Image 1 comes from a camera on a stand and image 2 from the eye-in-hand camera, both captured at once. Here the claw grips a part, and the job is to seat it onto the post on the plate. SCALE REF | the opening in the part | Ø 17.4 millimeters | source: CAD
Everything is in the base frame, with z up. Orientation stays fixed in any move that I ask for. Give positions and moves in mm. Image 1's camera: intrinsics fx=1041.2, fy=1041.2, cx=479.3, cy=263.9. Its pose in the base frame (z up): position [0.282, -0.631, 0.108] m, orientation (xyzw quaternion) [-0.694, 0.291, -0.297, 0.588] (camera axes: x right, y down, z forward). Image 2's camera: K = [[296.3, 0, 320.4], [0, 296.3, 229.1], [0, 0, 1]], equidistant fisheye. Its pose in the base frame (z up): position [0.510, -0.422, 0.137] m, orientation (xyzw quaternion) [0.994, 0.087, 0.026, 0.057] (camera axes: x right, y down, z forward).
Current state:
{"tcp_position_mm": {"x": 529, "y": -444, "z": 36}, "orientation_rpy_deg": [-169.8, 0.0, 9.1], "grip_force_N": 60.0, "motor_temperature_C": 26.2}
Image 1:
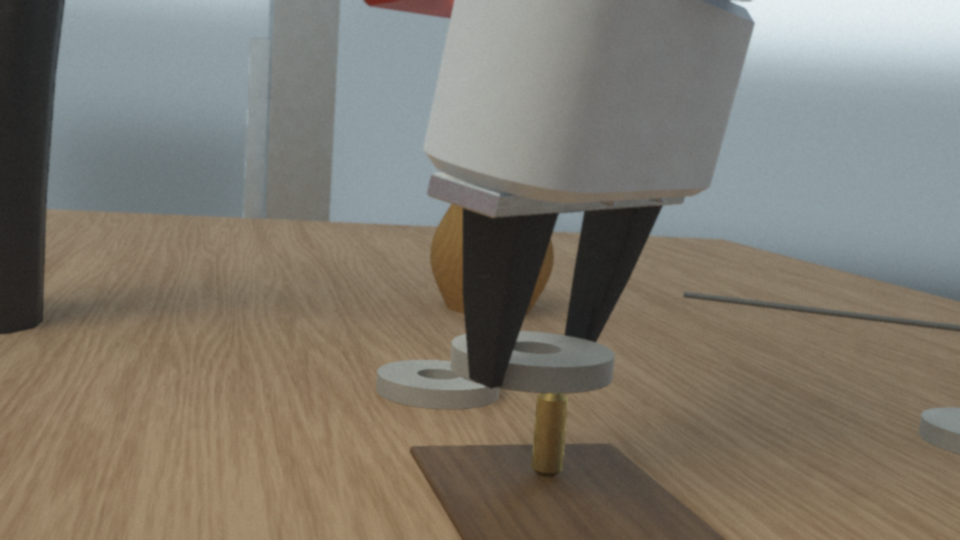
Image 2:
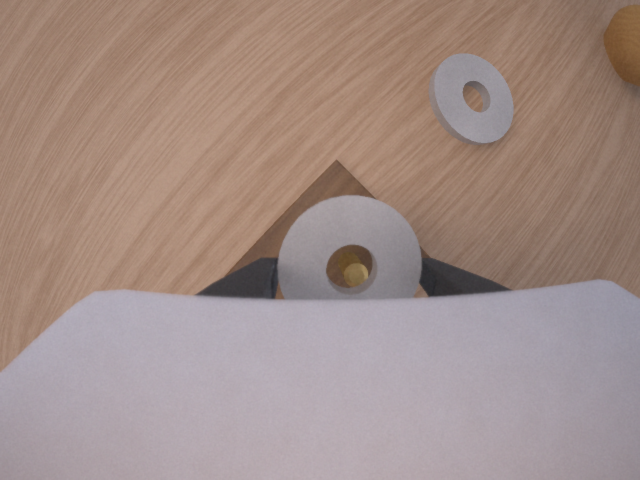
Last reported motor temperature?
26.2 C
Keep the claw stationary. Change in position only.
{"x": 0, "y": 0, "z": 0}
